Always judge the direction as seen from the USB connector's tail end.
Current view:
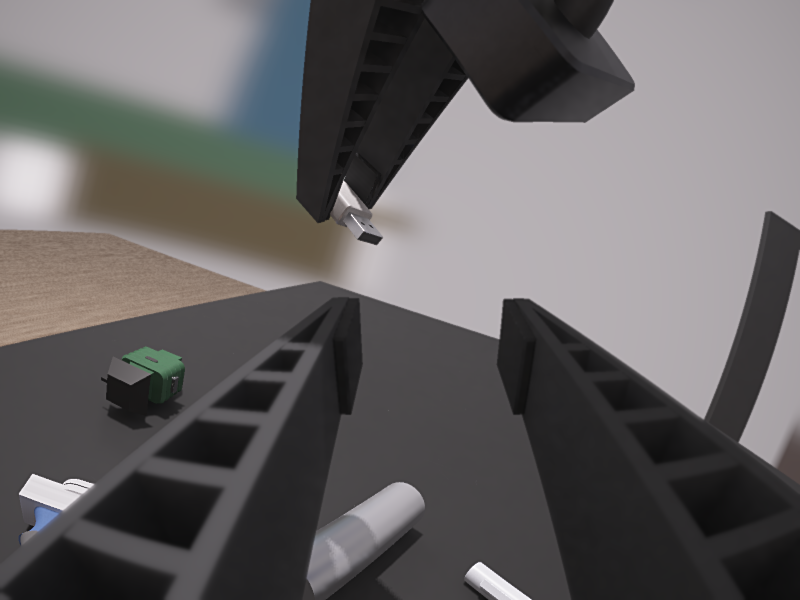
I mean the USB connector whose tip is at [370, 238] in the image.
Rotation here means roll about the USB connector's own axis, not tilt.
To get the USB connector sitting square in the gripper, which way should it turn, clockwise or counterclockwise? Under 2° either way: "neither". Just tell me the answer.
clockwise
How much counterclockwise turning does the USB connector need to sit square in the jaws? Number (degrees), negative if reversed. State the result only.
-24
